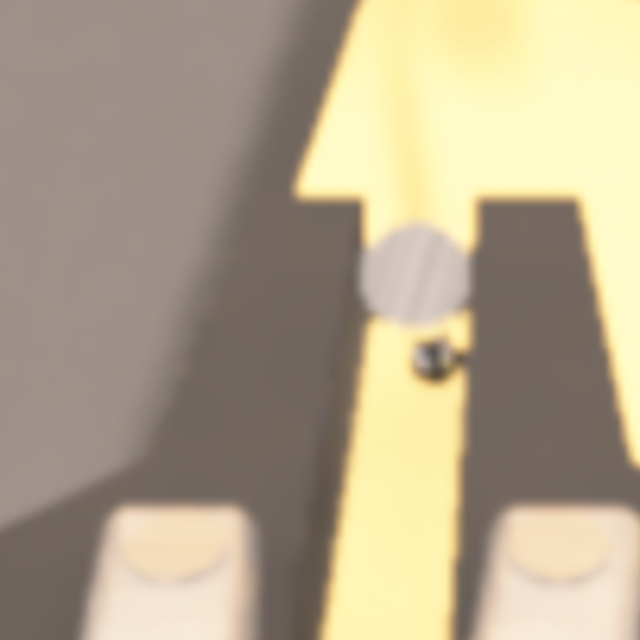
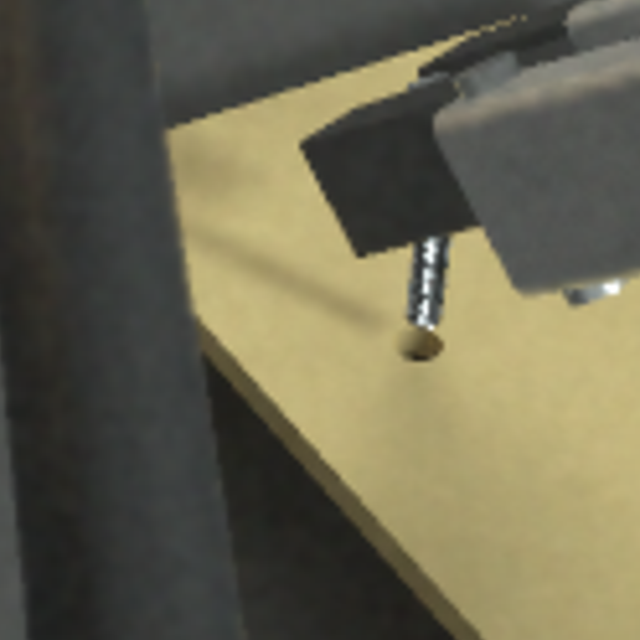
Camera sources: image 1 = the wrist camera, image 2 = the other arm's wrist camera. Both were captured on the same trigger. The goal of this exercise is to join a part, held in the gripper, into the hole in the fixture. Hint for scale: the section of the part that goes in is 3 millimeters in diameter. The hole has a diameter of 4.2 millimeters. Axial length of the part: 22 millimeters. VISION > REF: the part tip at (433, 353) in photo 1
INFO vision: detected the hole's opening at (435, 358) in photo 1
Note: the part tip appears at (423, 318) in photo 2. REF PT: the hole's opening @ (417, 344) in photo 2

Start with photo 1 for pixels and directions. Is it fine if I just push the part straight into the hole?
Yes. It's lined up and straight, so push it straight in.

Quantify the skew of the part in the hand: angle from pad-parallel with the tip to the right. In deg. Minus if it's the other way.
-0.2
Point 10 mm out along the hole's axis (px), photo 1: (427, 327)
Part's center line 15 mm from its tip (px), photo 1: (422, 303)
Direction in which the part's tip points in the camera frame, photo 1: [0.00, 0.28, 0.96]
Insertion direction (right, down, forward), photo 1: [0.00, 0.29, 0.96]
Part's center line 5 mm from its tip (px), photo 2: (428, 270)
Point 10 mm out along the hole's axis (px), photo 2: (427, 248)
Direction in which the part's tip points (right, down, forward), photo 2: [0.01, 0.83, 0.56]
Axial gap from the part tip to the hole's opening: 3 mm
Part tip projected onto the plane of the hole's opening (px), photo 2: (420, 345)
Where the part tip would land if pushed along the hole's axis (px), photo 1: (436, 362)
